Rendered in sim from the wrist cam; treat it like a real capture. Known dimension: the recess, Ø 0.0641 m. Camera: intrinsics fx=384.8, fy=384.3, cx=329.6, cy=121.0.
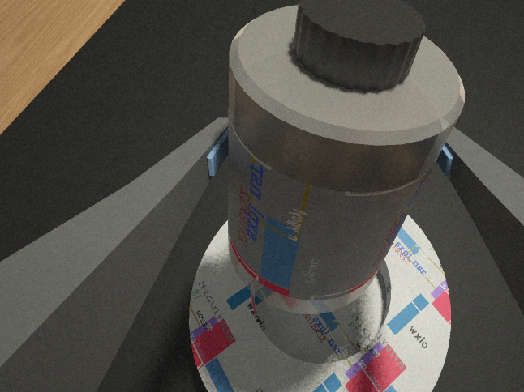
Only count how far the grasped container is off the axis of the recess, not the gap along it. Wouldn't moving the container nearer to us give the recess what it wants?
Yes
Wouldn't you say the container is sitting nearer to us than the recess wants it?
No
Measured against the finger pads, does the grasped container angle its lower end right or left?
Left
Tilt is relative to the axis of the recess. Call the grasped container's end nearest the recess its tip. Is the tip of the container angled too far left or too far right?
Too far left
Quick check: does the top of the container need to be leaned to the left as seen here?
Yes.
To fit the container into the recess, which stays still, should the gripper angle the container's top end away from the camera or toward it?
Angle the top end 8 degrees toward the camera.
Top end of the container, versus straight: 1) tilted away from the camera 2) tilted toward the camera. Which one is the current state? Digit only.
1
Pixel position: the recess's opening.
[321, 282]
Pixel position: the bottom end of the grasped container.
[306, 237]
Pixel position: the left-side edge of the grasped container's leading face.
[234, 231]
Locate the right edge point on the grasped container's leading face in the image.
[374, 244]
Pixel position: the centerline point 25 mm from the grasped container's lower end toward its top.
[315, 199]
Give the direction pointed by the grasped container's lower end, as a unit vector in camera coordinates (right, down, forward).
[-0.18, 0.74, 0.65]
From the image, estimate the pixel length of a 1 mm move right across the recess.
2.2
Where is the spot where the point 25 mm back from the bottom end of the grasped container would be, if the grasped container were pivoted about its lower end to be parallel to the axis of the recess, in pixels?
[305, 207]
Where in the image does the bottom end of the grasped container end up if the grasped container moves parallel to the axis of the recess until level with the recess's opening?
[306, 271]
